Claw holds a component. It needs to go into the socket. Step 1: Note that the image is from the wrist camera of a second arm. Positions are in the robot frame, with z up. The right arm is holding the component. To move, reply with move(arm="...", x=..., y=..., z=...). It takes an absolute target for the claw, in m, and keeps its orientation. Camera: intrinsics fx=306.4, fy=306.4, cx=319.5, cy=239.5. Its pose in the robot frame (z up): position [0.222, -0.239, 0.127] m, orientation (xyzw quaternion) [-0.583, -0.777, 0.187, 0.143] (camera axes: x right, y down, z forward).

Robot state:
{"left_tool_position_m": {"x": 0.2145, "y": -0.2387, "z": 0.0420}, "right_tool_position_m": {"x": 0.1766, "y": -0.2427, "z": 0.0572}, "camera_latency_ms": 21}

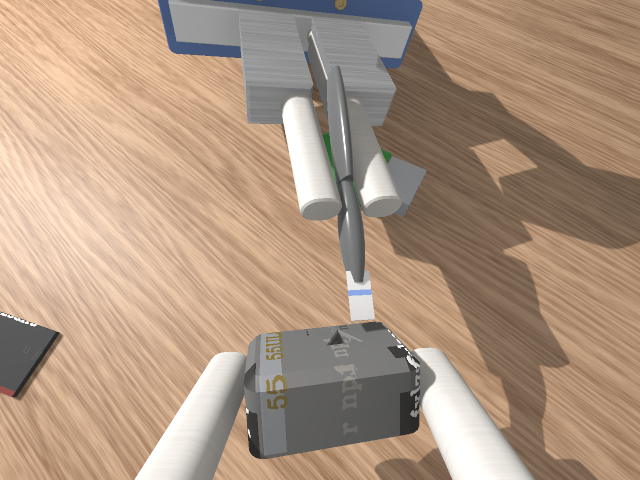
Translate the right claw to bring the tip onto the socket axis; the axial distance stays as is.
move(arm="right", x=0.1802, y=-0.2467, z=0.0602)
